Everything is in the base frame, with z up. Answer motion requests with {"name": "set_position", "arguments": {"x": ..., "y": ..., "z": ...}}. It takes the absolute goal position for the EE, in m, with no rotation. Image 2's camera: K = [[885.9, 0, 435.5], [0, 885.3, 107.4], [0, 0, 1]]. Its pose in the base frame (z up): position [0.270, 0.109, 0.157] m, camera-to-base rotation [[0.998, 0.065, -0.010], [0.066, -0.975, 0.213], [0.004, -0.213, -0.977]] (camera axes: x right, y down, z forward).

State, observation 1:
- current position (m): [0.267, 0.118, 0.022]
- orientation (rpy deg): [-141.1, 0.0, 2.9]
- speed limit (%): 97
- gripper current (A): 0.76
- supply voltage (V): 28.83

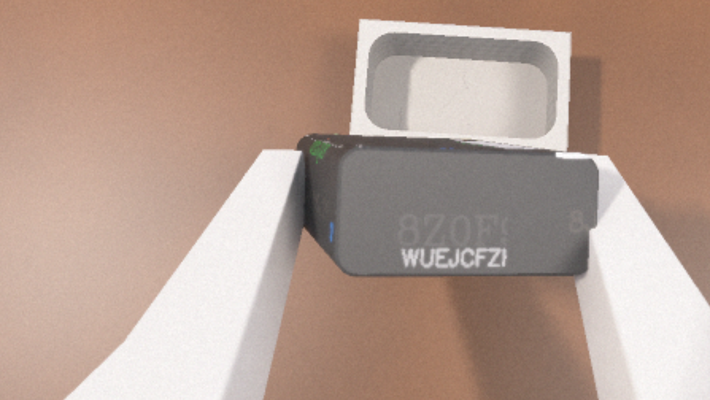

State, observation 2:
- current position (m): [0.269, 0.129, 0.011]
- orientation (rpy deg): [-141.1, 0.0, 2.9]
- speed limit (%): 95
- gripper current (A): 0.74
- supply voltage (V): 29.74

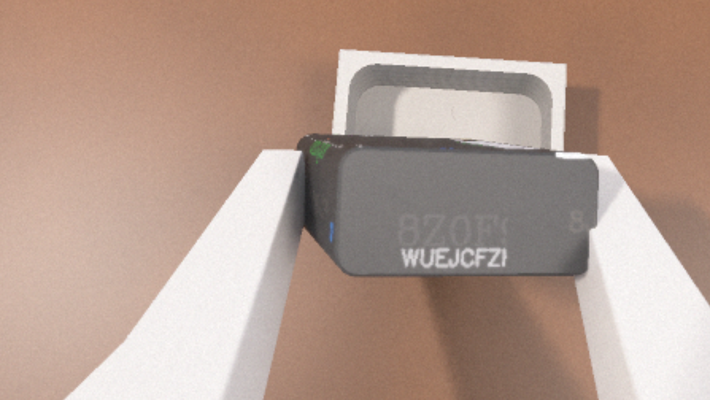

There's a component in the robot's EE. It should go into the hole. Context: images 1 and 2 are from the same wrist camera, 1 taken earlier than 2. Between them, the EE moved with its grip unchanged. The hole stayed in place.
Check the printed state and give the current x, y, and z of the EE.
[0.269, 0.129, 0.011]

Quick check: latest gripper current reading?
0.74 A

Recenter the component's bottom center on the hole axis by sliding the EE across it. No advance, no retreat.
{"name": "set_position", "arguments": {"x": 0.279, "y": 0.143, "z": 0.011}}

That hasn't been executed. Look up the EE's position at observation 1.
[0.267, 0.118, 0.022]
